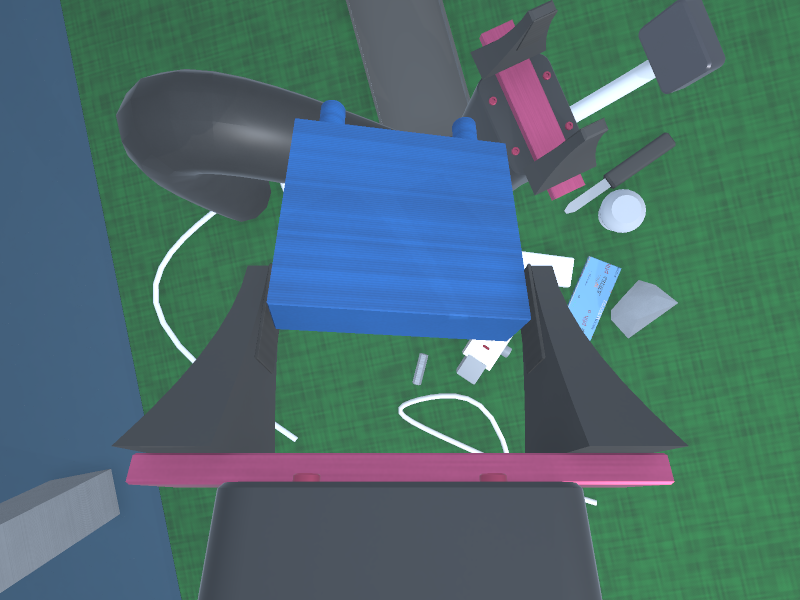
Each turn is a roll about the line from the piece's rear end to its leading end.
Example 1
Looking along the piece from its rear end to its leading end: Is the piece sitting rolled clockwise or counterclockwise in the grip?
clockwise

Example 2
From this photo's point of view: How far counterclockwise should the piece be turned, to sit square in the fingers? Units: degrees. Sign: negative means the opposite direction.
9

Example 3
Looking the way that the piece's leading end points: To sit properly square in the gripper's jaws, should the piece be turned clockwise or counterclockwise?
counterclockwise

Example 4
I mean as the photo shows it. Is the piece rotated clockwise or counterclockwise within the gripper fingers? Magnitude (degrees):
clockwise, 9°
